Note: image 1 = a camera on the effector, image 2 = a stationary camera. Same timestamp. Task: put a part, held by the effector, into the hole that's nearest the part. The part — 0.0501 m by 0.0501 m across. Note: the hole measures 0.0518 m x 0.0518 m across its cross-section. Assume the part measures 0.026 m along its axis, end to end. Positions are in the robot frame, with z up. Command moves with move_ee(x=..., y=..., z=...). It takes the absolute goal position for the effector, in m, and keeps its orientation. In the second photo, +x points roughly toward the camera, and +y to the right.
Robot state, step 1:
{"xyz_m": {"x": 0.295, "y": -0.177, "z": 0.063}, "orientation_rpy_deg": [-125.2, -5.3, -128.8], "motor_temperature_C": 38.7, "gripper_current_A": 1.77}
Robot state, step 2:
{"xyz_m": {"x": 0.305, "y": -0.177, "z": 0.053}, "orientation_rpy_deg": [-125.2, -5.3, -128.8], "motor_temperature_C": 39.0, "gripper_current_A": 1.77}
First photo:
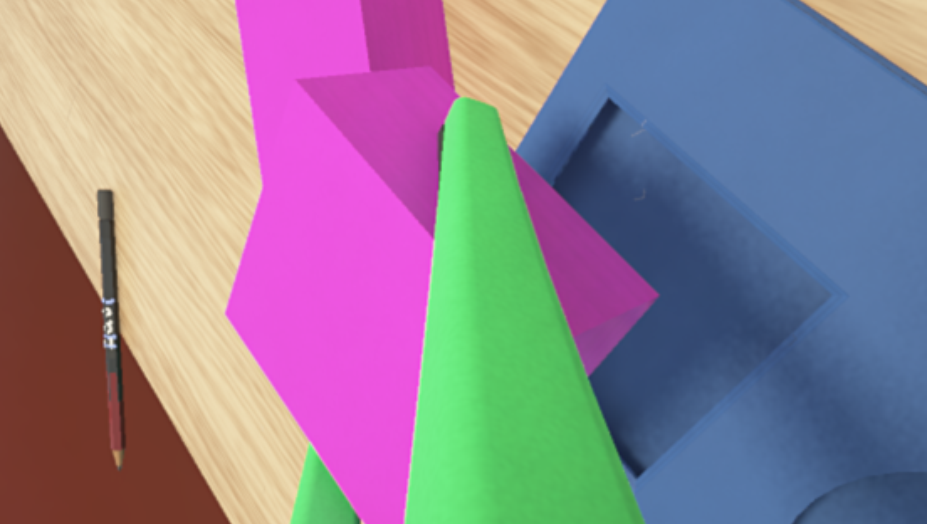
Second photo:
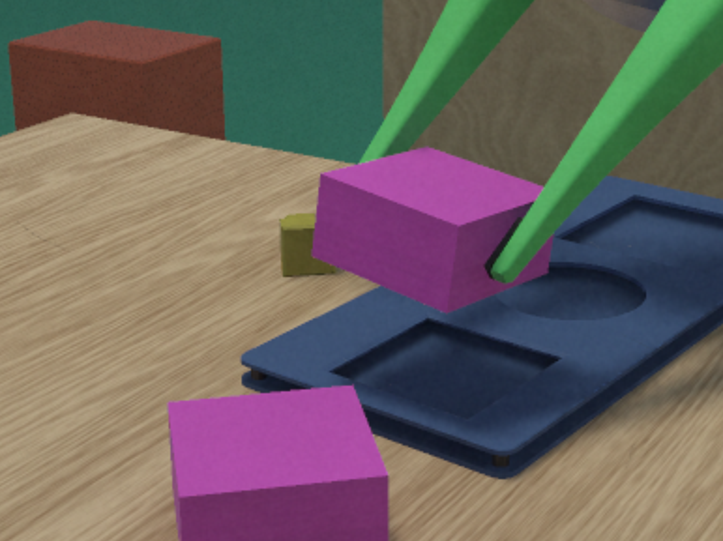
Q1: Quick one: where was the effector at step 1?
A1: {"x": 0.295, "y": -0.177, "z": 0.063}
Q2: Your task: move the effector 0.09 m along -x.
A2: move_ee(x=0.215, y=-0.177, z=0.053)
